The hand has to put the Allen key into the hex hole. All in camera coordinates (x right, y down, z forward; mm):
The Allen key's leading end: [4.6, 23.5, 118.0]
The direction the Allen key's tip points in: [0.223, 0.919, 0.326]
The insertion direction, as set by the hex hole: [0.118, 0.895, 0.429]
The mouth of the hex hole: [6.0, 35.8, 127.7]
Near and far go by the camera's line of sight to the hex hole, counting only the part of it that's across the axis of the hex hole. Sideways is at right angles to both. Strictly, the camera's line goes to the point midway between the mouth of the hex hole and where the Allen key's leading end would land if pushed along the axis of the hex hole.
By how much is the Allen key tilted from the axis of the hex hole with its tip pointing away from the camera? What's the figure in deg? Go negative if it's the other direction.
-6
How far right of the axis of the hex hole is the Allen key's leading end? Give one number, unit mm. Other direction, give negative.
+0.2
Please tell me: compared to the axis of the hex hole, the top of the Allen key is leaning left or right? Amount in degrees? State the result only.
left, 6°
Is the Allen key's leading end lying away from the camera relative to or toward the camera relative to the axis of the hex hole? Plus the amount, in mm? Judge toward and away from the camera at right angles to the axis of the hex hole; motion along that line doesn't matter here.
toward, 3.5 mm
